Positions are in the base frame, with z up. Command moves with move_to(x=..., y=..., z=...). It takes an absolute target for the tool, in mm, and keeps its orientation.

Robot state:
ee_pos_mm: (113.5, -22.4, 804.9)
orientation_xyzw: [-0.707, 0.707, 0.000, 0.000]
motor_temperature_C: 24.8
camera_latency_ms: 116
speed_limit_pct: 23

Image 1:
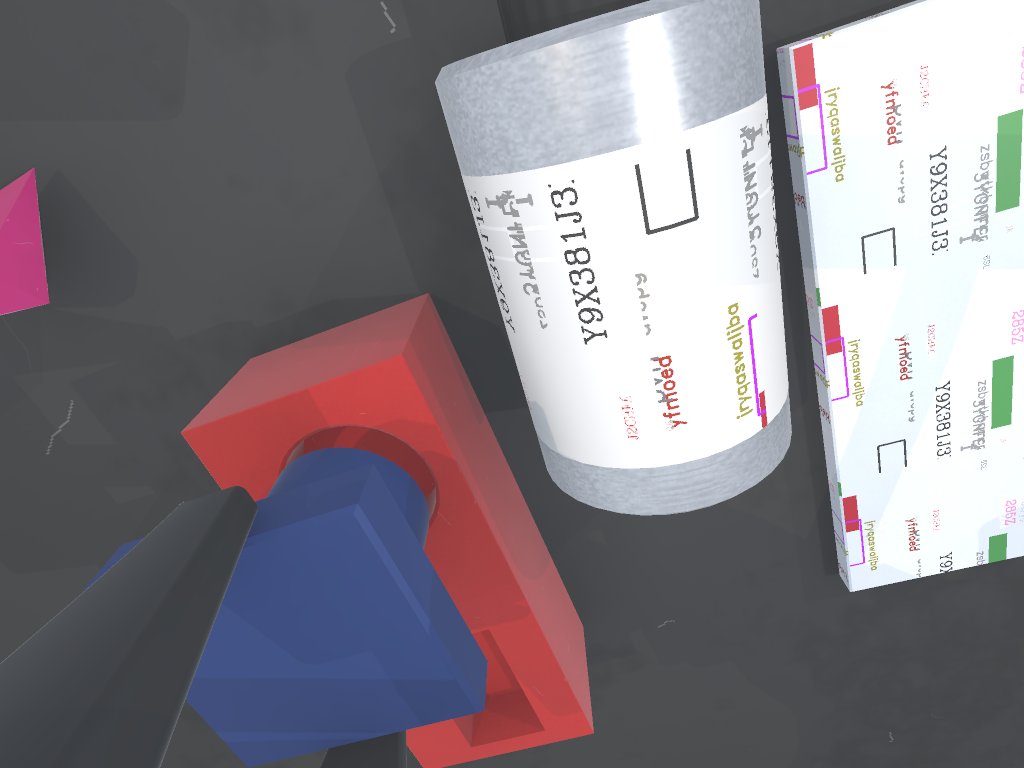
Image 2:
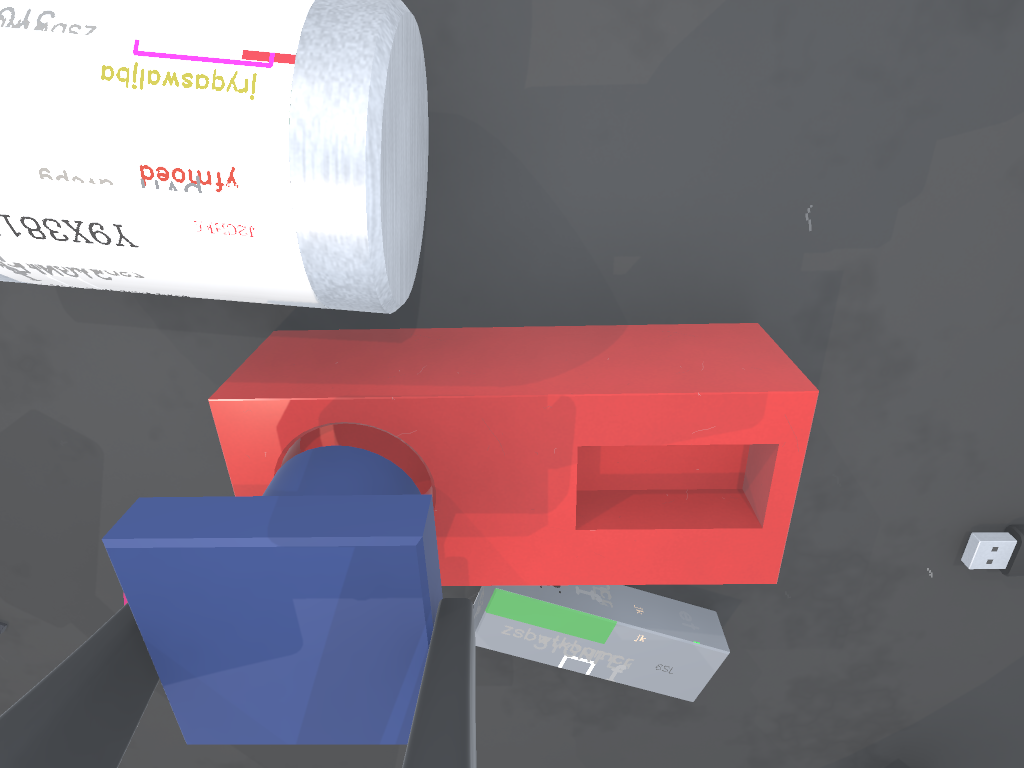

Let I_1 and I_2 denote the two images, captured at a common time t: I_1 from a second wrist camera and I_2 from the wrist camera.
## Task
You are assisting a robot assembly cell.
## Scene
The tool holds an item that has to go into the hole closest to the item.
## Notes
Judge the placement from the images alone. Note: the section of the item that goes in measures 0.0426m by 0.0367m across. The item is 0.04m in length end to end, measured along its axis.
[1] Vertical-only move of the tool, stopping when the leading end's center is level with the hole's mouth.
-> move_to(x=113.5, y=-22.4, z=798.1)
